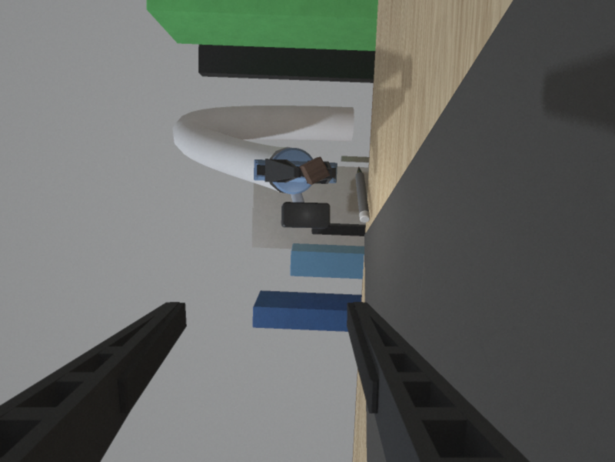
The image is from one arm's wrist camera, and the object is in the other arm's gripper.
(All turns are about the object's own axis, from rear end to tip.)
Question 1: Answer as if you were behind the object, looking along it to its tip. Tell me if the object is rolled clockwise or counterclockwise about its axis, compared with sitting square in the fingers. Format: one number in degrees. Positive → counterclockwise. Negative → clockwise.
-30

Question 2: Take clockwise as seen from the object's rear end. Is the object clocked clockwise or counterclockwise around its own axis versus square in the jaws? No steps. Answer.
Clockwise

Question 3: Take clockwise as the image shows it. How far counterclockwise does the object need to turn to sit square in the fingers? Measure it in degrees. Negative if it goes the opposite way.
-30
